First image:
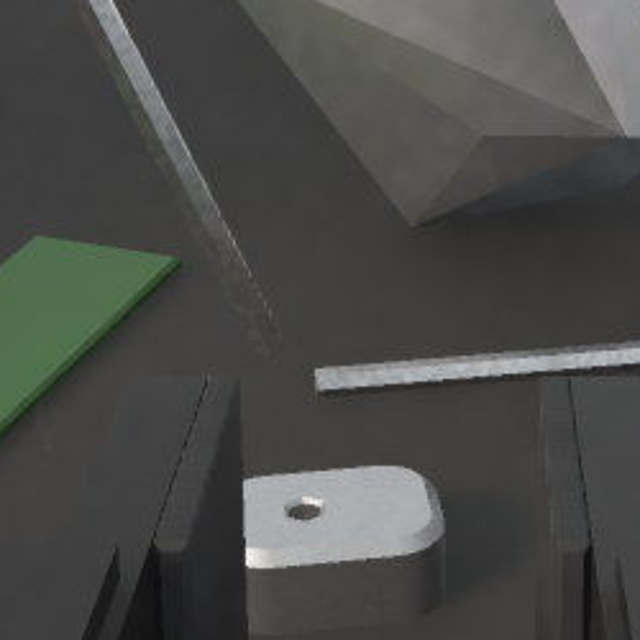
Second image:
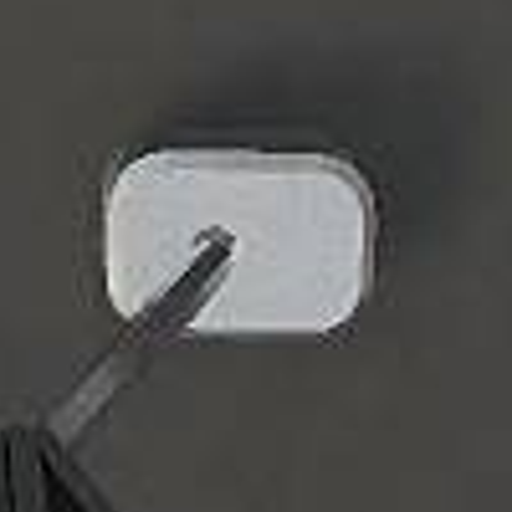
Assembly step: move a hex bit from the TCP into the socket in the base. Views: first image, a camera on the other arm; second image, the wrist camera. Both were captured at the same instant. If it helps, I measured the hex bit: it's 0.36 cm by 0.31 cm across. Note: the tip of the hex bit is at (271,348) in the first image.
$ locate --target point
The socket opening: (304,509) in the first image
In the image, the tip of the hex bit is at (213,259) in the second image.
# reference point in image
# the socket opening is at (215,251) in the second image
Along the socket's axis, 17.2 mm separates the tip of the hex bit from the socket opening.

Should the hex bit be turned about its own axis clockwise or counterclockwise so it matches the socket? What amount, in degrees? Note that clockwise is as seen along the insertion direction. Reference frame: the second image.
Hard to tell from this view: probably between 22 degrees clockwise and 7 degrees counterclockwise. I'd look again from closer, or from another side.

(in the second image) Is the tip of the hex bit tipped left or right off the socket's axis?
right

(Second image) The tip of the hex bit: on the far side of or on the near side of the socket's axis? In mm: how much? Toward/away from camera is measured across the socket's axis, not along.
5 mm to the near side

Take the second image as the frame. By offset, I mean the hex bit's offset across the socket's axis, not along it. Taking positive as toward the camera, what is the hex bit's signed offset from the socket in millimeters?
+5 mm

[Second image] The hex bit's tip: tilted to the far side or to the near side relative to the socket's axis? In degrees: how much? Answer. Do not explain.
8 degrees to the far side

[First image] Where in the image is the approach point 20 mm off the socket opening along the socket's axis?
(294,343)

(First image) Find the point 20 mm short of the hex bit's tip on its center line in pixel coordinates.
(189,189)

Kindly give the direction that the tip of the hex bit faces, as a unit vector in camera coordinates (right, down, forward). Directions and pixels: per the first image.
[0.36, 0.78, 0.51]

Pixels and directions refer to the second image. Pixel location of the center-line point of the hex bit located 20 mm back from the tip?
(148,335)

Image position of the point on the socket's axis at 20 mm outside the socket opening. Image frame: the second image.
(242,326)

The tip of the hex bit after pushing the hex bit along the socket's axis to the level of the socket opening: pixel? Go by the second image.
(192,199)

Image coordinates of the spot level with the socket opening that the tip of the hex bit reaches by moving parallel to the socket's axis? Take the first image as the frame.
(281,488)

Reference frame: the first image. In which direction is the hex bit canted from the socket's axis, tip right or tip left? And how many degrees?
21 degrees right

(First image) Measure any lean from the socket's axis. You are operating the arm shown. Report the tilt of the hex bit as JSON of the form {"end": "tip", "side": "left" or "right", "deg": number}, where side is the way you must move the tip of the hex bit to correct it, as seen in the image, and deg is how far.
{"end": "tip", "side": "left", "deg": 21}
